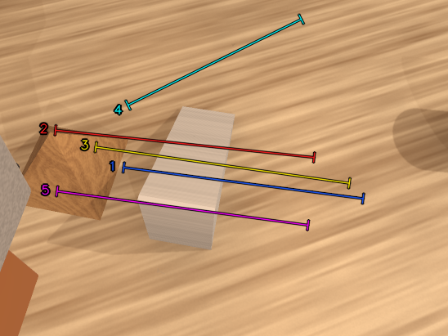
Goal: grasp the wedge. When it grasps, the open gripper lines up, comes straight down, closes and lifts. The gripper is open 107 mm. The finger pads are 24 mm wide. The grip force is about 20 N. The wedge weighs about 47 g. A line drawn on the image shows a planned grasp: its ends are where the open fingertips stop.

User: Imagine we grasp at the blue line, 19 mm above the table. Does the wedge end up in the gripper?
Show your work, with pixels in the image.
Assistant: Open fingertips: (123, 167) and (363, 198)
Way in: clear.
The fingers overlap it by 17 mm from their tips.
Width at the pads: 28 mm
Once gripped, the pads press on it head-on.
Weight: about 47 g
Center of mass: (191, 178), 2 mm horizontally from the middle of where it's gripped
The pads can hold that.
Answer: Yes
